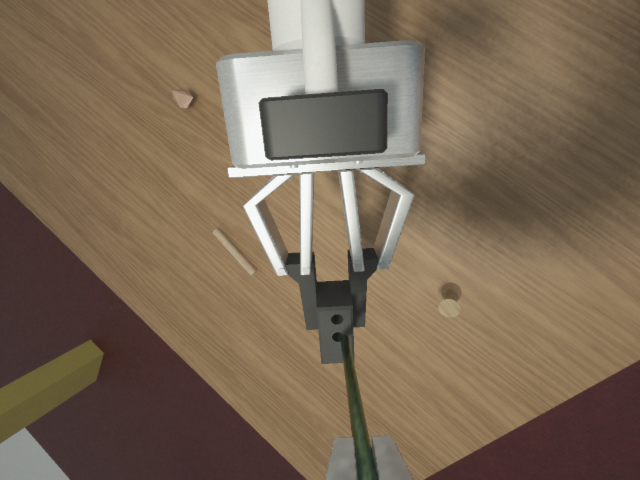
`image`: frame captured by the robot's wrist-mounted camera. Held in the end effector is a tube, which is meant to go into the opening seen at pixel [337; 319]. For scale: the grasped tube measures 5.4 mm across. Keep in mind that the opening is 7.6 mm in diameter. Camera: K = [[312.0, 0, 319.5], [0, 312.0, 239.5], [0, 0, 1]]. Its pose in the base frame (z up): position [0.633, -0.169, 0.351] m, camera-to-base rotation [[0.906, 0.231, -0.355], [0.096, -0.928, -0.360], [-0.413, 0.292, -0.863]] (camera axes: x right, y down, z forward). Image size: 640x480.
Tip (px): (344, 339)
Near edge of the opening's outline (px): (336, 314)
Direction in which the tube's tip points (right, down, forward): [0.02, -0.02, 1.00]
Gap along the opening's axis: 6 mm
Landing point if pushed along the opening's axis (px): (344, 332)
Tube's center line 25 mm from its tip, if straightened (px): (348, 371)
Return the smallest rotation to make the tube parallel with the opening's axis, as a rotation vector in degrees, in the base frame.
[20, 3, -9]
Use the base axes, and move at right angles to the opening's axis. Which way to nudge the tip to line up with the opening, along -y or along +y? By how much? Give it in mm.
+y, 10 mm
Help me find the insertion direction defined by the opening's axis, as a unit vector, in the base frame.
[-0.42, 0.03, -0.91]
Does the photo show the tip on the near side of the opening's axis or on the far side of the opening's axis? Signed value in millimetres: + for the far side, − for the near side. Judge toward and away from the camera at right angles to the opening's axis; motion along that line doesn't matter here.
11
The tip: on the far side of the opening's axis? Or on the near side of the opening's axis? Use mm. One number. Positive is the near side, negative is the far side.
-11
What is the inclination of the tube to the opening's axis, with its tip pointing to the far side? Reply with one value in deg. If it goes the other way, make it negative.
22
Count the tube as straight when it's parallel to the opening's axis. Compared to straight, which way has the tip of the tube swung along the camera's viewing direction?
Away from the camera
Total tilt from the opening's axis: 22°
